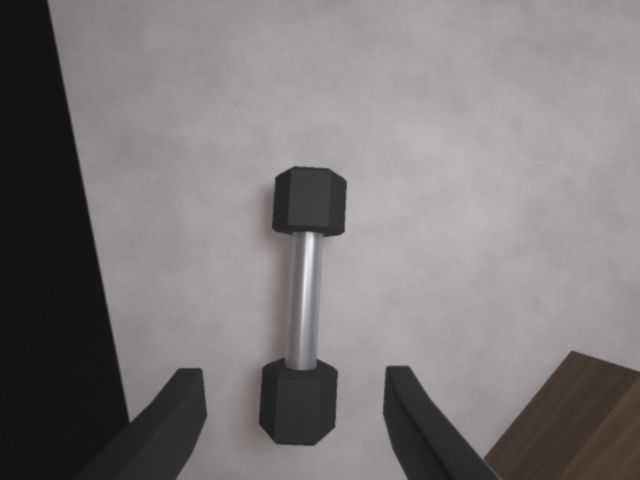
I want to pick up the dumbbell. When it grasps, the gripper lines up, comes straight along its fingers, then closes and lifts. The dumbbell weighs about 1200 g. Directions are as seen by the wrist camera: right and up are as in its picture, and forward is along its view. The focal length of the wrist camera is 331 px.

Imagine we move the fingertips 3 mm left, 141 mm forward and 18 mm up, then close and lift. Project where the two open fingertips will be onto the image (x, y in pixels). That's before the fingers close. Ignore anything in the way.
[262, 289] and [346, 288]

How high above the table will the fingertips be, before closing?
12 mm

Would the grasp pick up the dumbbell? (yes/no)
yes
